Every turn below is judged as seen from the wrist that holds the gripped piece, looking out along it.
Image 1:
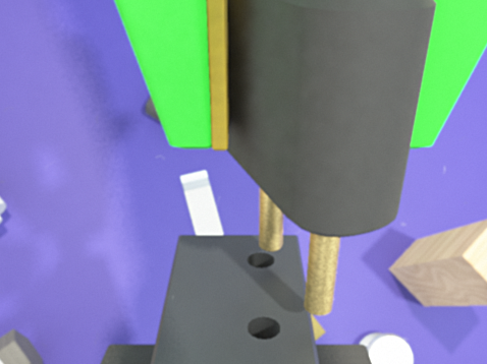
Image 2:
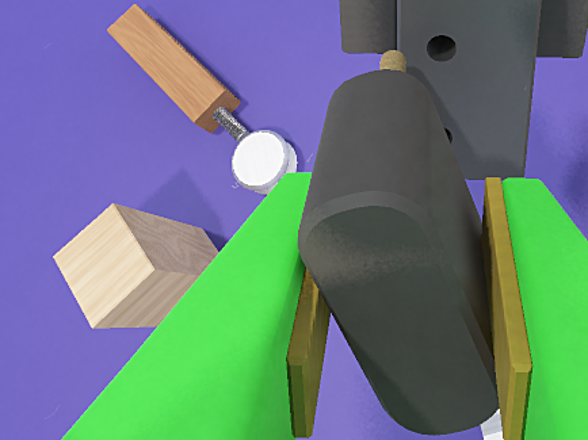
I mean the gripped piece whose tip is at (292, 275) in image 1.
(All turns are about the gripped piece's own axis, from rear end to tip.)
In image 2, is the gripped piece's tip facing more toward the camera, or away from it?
away
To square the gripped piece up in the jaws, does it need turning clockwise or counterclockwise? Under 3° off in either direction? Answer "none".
clockwise
